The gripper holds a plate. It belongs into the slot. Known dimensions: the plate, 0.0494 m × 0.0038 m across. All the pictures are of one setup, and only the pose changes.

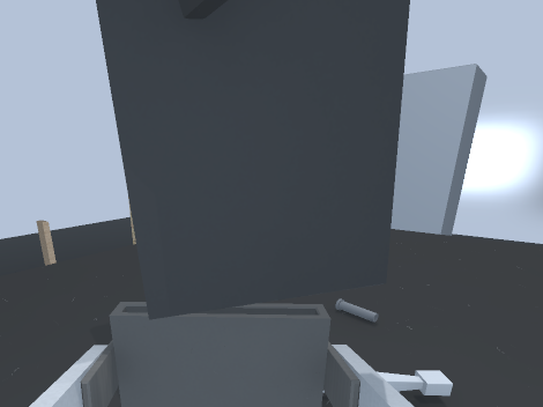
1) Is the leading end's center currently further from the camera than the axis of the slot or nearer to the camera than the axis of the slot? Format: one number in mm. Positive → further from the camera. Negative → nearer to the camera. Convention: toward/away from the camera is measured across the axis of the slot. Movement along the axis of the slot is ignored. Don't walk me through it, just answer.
-13.7
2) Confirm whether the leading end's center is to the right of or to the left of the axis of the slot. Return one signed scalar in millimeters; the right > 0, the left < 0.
11.7
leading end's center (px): (269, 298)
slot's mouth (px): (218, 309)

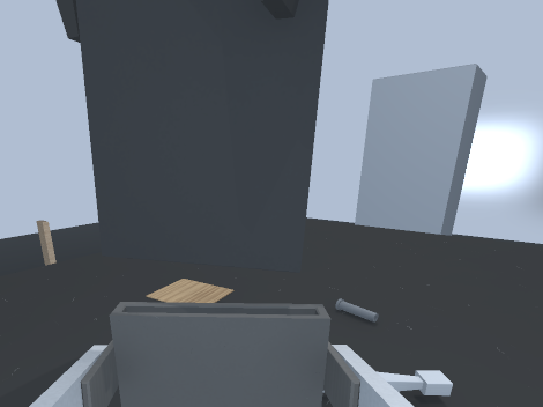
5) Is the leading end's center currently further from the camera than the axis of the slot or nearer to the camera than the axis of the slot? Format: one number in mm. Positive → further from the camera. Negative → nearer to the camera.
0.6
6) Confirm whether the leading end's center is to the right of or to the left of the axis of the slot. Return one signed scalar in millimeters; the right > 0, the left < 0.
-5.1
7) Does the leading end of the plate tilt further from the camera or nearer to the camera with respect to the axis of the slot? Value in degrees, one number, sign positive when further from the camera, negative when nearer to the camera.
0
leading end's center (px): (196, 261)
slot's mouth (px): (218, 309)

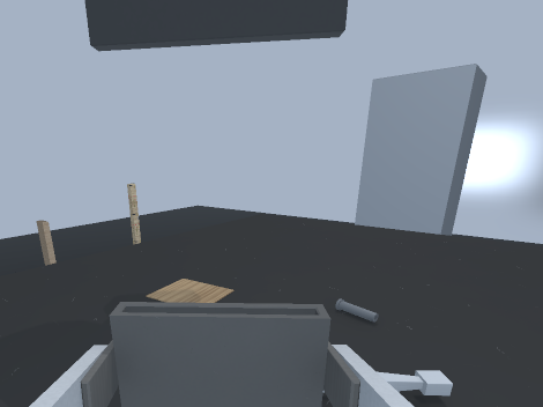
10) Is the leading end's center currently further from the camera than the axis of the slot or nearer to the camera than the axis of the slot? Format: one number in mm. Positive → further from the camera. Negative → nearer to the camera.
0.0
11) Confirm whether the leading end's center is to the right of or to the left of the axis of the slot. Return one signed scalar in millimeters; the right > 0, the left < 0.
0.1
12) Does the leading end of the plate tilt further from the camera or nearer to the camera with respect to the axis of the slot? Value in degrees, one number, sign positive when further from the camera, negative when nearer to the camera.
0
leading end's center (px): (214, 41)
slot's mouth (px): (218, 309)

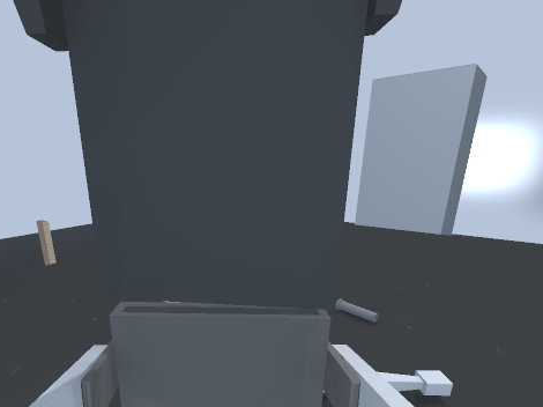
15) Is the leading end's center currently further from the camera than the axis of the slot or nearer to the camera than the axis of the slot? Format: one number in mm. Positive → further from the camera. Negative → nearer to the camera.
-11.7
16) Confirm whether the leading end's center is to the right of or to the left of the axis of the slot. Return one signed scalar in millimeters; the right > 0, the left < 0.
-1.1
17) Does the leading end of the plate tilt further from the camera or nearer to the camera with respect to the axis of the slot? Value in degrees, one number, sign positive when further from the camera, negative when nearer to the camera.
0
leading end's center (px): (213, 300)
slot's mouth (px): (218, 309)

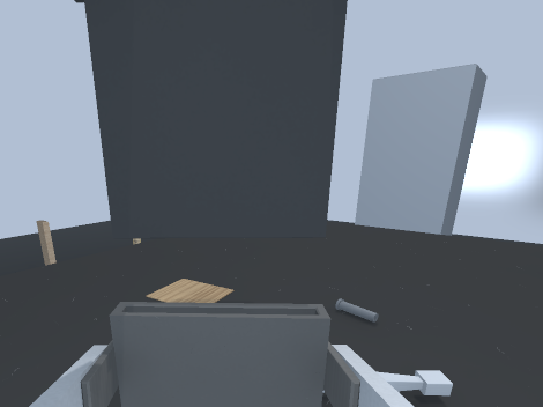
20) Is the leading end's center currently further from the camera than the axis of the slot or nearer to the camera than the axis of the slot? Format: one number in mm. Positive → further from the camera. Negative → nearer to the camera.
0.0
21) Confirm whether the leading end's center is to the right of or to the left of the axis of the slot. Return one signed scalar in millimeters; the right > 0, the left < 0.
0.0
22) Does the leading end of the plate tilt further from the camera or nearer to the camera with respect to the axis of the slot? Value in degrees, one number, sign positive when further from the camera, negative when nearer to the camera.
0
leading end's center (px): (216, 236)
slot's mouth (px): (218, 309)

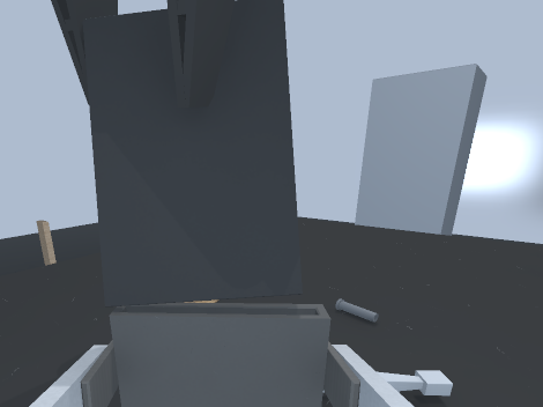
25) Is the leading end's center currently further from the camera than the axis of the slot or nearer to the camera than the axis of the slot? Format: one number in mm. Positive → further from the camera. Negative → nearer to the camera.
0.3
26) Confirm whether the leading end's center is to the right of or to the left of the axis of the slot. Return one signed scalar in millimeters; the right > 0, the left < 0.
-3.9
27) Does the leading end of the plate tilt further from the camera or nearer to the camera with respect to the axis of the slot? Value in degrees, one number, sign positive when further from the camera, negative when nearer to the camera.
-18
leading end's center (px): (202, 300)
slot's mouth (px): (218, 309)

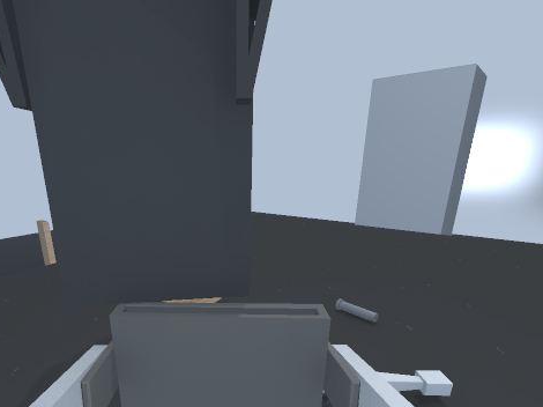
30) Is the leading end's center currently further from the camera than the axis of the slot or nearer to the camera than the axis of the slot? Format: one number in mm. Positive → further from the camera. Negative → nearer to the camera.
9.0
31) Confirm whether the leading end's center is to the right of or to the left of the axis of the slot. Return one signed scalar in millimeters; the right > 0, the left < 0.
-15.1
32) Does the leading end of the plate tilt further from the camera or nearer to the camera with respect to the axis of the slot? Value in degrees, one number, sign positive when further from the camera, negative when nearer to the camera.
0
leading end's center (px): (160, 298)
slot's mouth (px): (218, 309)

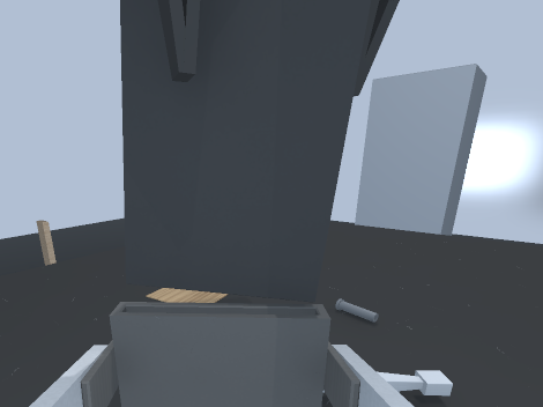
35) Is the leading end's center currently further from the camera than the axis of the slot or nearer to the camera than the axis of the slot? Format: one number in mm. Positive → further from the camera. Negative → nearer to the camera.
4.5
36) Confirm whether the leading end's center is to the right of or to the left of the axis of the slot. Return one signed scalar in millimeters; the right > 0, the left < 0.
0.3
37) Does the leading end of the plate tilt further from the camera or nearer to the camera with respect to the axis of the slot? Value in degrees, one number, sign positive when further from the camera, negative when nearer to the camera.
0
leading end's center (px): (219, 290)
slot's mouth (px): (218, 309)
